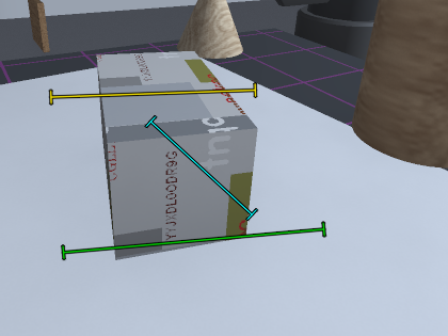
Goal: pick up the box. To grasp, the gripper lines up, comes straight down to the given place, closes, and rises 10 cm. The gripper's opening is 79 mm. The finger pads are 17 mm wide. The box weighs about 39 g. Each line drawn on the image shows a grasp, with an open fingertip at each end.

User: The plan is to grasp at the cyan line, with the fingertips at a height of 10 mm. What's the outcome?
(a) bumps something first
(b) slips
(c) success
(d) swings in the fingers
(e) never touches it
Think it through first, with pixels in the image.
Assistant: Open fingertips: [150, 121] and [251, 214]
Way in: a finger hits the box at [163, 53].
Answer: a
